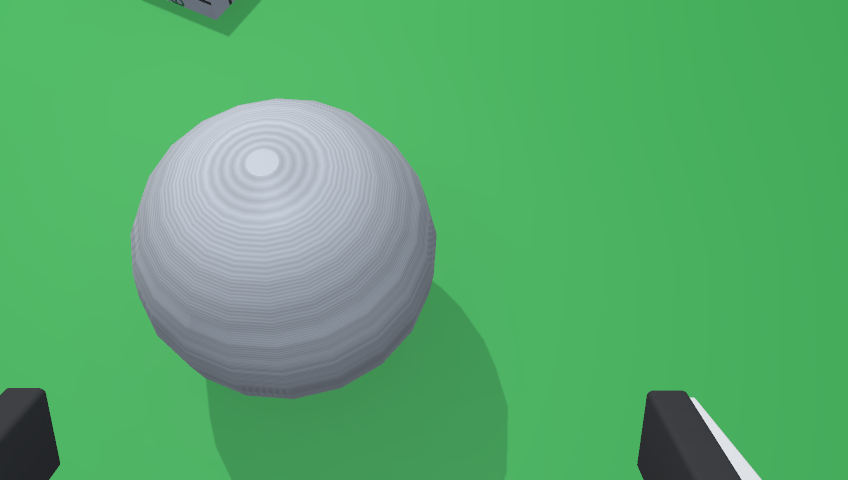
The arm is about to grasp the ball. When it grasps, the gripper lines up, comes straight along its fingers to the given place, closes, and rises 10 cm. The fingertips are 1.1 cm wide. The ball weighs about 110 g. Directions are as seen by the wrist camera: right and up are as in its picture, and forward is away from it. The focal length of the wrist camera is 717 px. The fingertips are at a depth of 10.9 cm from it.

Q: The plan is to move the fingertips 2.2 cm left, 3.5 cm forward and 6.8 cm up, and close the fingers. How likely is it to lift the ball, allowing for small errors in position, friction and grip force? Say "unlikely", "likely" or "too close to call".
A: unlikely
